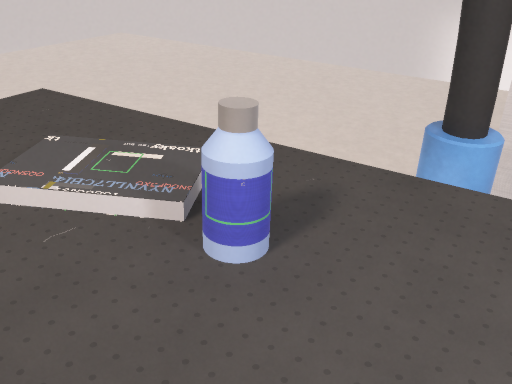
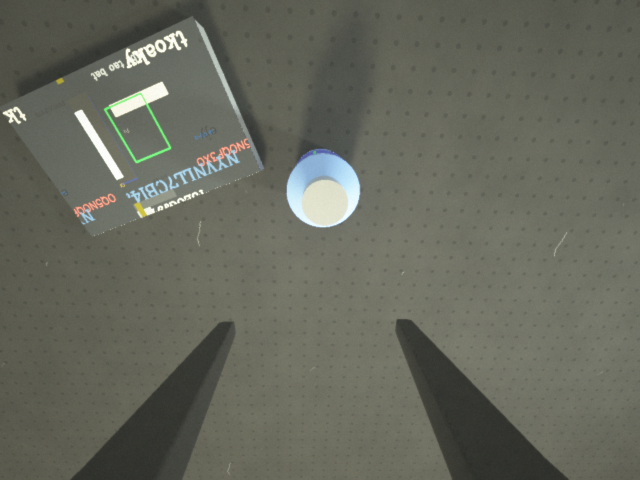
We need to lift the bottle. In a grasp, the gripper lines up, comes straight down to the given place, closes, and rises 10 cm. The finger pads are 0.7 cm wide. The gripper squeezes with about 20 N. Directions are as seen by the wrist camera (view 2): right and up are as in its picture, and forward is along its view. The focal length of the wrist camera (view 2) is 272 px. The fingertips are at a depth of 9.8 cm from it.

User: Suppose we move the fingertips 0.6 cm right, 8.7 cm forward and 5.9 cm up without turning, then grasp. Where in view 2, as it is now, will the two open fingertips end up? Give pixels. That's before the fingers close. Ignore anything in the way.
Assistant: (283, 199) and (368, 199)

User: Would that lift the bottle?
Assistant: Yes

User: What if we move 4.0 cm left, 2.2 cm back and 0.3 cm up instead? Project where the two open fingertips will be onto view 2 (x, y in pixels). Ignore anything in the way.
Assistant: (67, 341) and (275, 338)

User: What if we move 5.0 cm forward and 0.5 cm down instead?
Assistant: (263, 307) and (369, 306)

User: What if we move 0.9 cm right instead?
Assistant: (259, 327) and (419, 325)

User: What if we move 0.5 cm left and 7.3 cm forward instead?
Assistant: (262, 290) and (355, 289)
